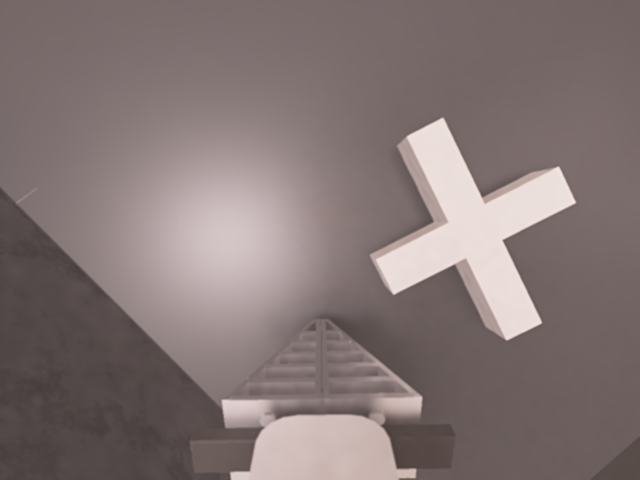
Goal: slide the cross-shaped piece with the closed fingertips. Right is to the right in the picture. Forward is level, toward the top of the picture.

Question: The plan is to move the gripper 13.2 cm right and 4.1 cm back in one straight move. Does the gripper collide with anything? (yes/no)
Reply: no

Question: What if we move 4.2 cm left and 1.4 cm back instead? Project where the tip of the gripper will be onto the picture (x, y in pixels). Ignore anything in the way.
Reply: [240, 356]
